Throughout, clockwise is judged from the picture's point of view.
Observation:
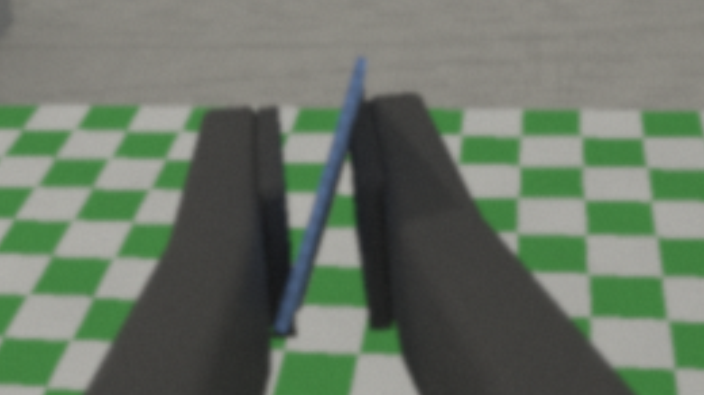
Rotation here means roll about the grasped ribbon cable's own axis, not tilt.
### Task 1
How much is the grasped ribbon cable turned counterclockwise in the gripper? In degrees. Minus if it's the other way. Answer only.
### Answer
-23
